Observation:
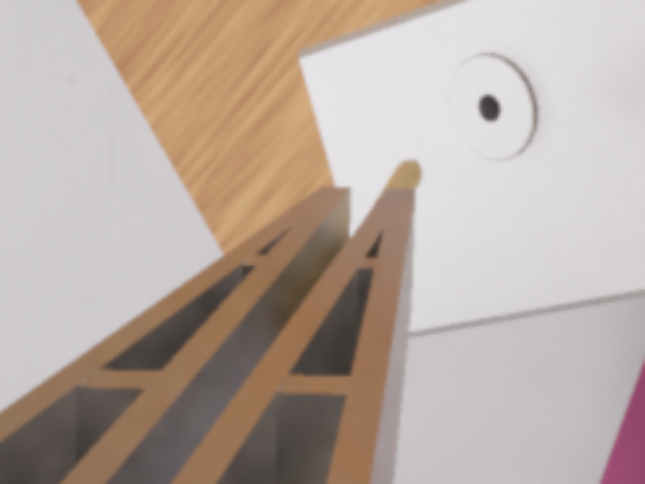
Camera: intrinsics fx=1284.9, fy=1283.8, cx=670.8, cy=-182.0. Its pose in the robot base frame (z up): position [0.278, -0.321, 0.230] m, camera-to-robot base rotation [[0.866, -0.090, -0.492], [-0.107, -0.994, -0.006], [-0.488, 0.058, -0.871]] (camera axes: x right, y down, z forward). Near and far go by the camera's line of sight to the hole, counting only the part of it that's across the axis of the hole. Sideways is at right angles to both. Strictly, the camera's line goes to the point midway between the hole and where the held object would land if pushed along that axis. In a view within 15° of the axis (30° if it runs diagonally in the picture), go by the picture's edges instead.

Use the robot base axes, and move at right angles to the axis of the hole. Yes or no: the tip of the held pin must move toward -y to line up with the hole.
No
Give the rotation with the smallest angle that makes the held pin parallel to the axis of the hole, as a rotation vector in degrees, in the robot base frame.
[-2, -31, 0]
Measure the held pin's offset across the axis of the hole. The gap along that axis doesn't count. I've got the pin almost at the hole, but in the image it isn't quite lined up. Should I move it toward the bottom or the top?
top
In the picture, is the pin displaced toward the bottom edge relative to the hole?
Yes
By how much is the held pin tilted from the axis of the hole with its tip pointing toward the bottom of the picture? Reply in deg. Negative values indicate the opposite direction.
-12
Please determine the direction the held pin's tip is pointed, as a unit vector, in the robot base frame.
[-0.51, 0.03, -0.86]
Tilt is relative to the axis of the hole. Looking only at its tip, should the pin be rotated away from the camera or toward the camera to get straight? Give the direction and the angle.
Toward the camera, 29°
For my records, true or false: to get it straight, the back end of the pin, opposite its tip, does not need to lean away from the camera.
False
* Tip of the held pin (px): (416, 160)
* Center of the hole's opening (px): (489, 108)
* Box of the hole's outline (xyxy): [477, 93, 501, 122]
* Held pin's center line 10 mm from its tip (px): (404, 181)
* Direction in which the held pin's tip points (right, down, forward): [-0.03, -0.04, 1.00]
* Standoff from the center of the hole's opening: 20.2 mm
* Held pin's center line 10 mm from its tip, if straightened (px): (371, 180)
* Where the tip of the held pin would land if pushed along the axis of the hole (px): (494, 126)
